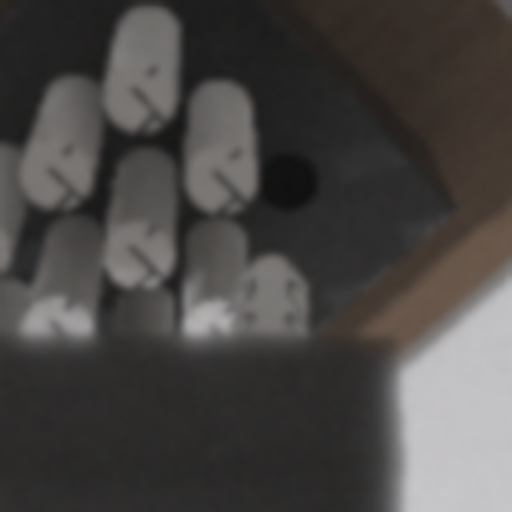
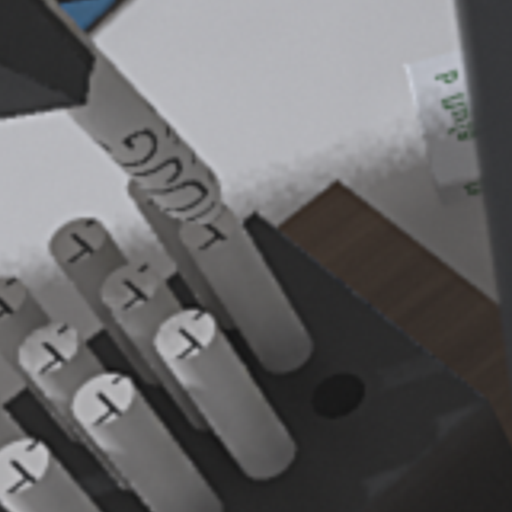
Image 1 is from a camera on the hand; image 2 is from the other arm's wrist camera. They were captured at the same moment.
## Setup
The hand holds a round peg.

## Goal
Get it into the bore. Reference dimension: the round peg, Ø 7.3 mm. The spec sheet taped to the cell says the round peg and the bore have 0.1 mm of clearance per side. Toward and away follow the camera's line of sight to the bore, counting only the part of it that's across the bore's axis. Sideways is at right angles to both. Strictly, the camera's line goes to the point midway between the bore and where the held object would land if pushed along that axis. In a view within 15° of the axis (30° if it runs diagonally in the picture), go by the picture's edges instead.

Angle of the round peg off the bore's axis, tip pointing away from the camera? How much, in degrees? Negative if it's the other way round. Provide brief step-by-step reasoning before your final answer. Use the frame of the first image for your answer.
If it were straight, the round peg would be seen about 20° from end-on
It's seen about 29° from end-on
Its tail end leans 29 - 20 = 9° away from the camera, so its tip points toward the camera
So: -9

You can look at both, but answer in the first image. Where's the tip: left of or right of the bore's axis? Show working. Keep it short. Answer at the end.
Tip at (271, 275), bore at (288, 182)
Gap along the axis ≈ 39.6 mm
Pushed straight in, it lands at (260, 165)
Its miss has a component of 25.2 px left
Scale that way ≈ 8.26 px/mm
Offset = 25.2 / 8.26 = 3.1 mm
So: left

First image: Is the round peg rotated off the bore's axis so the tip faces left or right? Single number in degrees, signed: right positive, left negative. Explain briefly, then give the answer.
Tip at (271, 275)
10 mm back along its center line: (269, 326)
If it were straight, that would be at (275, 310)
The difference has a component of 7.9 px left
At about 10.56 px/mm, that's 7.9 / 10.56 = 0.7 mm
Its tail end leans asin(0.7 / 10) = 4° that way, so its tip points right
So: +4

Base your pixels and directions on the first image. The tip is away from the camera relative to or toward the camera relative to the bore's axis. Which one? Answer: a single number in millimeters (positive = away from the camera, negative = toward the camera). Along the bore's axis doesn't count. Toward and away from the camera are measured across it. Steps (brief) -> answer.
The first image: tip at (271, 275), bore at (288, 182)
The second image: tip at (206, 209), bore at (338, 395)
Let g be the gap along the axis, d the offset away from the first image's camera, and s the offset to the right in the first image
s ≈ -3.1 mm
In the first image it looks 8.9 mm out along the axis: 0.29 g + 0.96 d + 0.02 s = 8.9
In the second image it looks 27.7 mm out along the axis: 0.63 g - 0.72 d - 0.29 s = 27.7
Solving: g = 39.6 mm, d = -2.6 mm
So: -2.6
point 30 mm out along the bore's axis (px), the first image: (300, 263)
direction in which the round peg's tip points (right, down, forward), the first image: [0.00, -0.52, 0.85]
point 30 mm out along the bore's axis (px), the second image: (259, 266)
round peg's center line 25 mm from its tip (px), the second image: (105, 104)
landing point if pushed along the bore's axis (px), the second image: (315, 385)
